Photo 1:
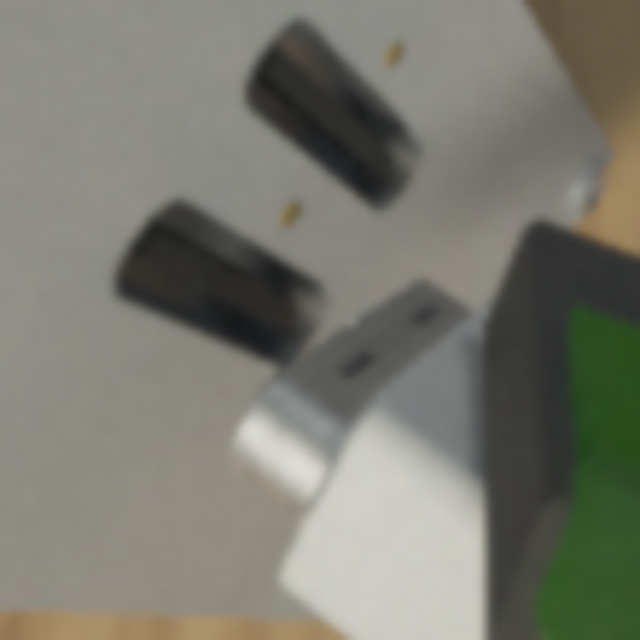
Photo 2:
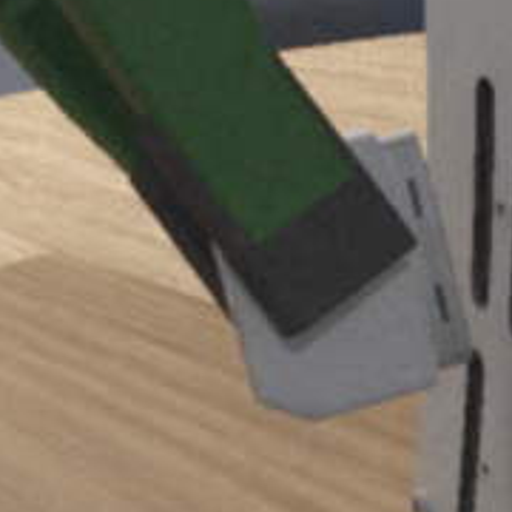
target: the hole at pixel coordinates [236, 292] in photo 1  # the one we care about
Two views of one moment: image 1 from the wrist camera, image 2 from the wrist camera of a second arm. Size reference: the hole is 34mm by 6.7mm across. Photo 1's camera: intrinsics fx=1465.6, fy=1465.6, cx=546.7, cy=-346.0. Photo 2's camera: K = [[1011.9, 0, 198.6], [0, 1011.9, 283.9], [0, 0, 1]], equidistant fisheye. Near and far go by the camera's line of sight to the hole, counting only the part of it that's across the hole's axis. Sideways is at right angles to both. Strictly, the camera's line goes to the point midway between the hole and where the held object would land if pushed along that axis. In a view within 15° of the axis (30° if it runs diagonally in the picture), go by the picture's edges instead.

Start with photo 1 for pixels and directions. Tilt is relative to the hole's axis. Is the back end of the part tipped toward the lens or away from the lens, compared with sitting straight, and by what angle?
Away from the lens, 9.8°

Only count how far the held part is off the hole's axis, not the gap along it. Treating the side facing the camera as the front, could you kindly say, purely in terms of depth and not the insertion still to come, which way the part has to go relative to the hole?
Toward the front

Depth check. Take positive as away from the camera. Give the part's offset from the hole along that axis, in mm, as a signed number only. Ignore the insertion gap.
+6.6

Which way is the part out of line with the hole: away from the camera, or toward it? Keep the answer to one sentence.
It is out of line away from the camera.
